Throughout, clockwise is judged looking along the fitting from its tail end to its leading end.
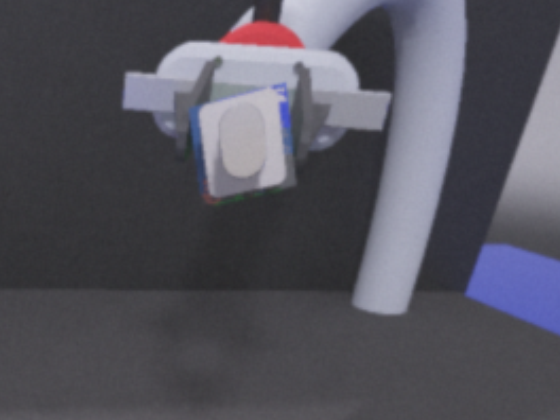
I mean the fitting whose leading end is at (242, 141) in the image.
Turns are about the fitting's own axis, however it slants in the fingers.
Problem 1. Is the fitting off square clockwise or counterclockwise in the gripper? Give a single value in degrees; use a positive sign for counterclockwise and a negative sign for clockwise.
-18
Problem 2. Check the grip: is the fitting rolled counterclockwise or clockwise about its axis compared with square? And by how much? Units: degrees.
18° clockwise
